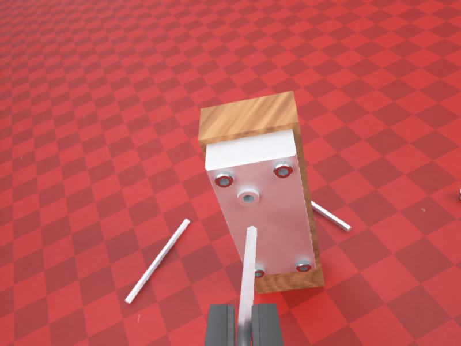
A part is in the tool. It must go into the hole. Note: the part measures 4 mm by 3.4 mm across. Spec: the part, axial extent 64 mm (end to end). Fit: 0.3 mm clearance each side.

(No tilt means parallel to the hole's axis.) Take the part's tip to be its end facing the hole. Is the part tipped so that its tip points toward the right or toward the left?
Its tip points toward the right.
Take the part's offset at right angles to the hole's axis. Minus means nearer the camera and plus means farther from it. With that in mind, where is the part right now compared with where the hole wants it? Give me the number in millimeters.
+5.9 mm
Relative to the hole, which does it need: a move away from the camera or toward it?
toward
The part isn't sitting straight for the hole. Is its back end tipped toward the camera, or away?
Toward
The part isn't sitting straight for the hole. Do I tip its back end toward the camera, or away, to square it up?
Away
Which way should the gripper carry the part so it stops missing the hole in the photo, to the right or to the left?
It should carry it to the left.
